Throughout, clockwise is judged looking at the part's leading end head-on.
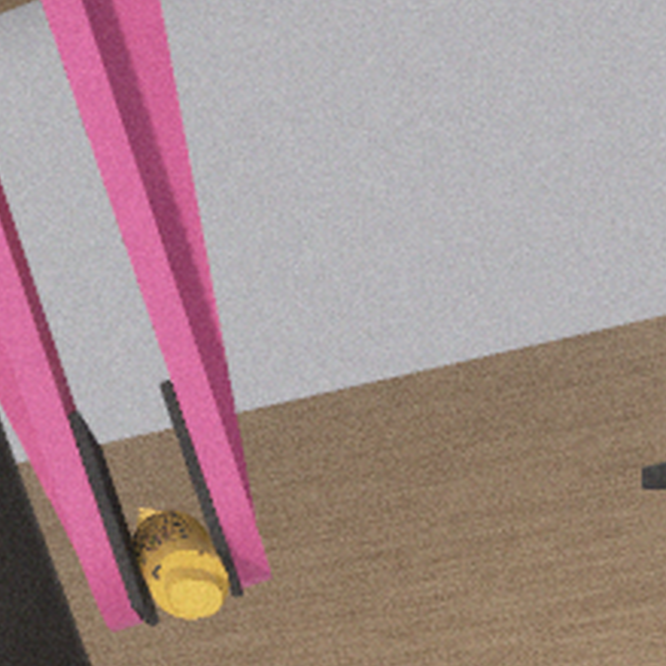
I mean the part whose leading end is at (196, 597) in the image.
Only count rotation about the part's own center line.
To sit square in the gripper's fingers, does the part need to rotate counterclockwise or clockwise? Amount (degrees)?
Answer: counterclockwise, 27°
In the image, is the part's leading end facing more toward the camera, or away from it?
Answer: toward
